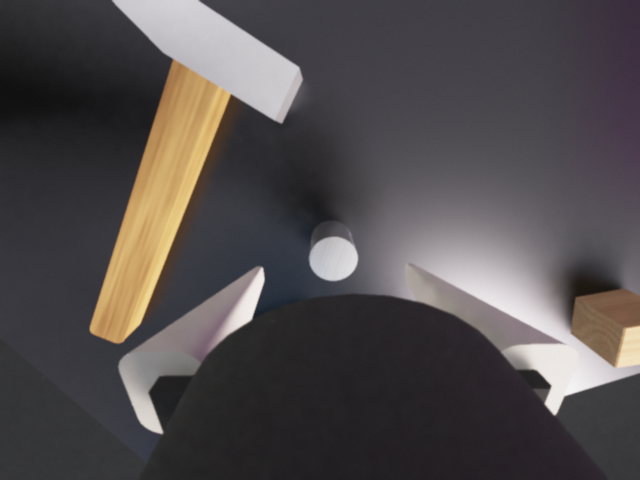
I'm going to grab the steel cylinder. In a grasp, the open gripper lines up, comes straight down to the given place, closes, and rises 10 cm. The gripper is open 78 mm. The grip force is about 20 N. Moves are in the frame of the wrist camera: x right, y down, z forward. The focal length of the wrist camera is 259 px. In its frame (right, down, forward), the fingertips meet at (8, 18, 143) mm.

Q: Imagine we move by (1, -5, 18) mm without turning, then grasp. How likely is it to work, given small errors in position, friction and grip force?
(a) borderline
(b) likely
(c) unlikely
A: a

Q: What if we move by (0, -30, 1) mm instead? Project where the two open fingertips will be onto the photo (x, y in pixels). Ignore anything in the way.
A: (263, 219) and (404, 216)

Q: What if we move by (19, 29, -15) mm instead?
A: (295, 334) and (453, 331)

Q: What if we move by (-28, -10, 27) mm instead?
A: (229, 252) and (348, 249)

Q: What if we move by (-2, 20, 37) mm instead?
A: (271, 295) and (384, 293)

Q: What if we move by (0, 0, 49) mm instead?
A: (277, 265) and (382, 262)

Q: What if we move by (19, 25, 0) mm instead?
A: (297, 318) and (439, 315)

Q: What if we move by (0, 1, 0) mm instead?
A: (263, 274) and (404, 271)
